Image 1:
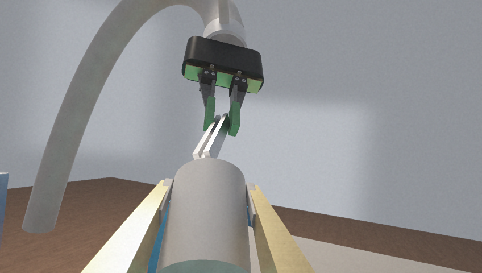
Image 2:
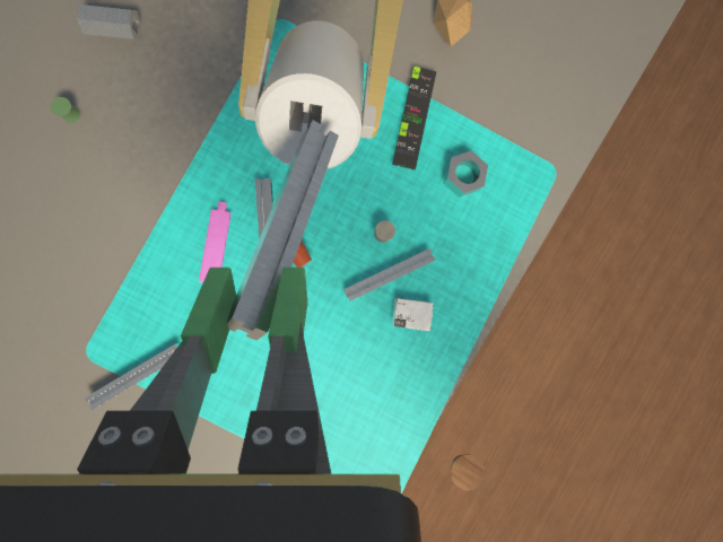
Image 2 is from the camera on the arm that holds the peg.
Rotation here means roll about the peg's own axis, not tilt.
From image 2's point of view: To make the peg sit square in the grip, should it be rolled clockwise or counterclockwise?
counterclockwise

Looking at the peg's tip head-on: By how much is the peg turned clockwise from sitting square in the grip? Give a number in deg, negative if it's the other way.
-29

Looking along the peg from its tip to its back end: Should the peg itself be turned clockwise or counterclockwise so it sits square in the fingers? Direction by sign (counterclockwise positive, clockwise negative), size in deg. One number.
-29
